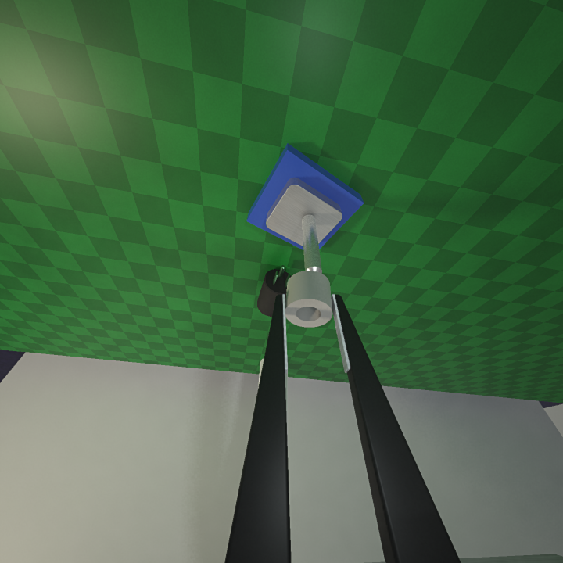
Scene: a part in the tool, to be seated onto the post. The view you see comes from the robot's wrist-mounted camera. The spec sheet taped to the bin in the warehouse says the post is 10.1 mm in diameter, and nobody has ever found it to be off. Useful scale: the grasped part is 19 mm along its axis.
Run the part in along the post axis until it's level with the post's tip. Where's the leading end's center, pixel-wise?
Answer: (307,273)

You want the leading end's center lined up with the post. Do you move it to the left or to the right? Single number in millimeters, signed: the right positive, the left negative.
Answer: 4

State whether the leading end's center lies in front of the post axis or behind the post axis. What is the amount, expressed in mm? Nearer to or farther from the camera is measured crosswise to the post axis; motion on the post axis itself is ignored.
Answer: In front, 2 mm

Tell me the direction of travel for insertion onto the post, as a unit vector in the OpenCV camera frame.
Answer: [0.03, -0.74, 0.67]

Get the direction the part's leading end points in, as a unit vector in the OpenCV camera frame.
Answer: [0.08, -0.72, 0.69]

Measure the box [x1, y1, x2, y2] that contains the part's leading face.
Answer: [287, 270, 329, 299]

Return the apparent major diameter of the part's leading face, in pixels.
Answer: 43 px

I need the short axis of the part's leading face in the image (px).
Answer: 29 px

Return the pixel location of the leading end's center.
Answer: (308,285)

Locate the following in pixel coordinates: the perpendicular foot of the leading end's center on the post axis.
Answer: (315,287)
